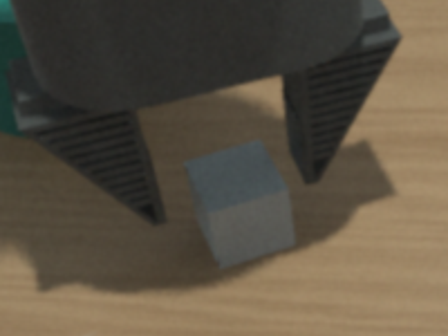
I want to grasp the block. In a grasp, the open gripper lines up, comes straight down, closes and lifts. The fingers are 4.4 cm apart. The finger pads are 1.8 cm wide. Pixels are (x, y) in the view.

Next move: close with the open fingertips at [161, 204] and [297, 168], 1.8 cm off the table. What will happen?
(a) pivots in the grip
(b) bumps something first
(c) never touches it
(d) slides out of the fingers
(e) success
e
